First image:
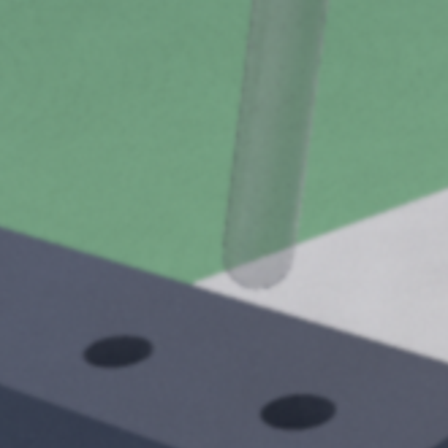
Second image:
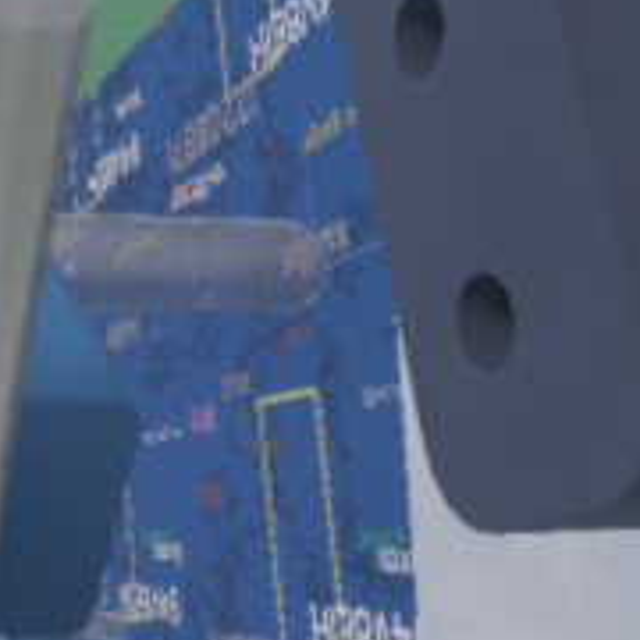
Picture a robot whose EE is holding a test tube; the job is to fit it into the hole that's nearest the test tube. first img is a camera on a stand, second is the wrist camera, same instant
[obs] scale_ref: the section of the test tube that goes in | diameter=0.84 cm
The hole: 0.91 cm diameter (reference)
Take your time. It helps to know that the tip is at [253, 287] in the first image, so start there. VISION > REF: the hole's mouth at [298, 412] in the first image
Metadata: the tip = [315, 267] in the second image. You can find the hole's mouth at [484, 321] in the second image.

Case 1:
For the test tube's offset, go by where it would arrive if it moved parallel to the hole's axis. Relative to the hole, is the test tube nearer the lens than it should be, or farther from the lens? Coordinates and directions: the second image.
Farther
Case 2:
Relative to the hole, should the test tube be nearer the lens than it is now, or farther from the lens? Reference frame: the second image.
Nearer
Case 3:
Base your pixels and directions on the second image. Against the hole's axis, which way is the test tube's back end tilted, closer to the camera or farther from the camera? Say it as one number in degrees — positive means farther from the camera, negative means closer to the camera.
-14
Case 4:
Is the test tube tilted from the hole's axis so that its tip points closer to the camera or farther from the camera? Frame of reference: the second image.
Farther
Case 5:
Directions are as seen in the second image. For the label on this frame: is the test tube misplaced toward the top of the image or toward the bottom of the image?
Top
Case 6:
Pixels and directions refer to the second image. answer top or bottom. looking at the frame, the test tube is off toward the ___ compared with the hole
top
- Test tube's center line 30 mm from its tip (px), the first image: [285, 36]
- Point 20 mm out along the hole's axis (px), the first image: [285, 260]
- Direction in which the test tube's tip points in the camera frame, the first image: [-0.07, 0.92, 0.38]
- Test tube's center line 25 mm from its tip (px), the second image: [78, 262]
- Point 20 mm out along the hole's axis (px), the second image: [275, 325]
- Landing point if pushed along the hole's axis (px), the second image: [471, 265]
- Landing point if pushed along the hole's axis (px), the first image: [263, 400]
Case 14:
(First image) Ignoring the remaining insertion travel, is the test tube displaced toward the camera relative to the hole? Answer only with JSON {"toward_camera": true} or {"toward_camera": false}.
{"toward_camera": false}
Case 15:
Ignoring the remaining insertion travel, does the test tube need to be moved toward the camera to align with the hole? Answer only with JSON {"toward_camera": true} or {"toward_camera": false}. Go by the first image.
{"toward_camera": true}
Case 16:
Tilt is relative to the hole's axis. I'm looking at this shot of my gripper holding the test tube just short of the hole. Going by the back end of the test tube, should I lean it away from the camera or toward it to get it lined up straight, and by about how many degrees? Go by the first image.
Toward the camera, 8°
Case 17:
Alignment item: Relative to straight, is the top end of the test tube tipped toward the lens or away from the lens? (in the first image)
The top end is tipped 8° away from the lens.
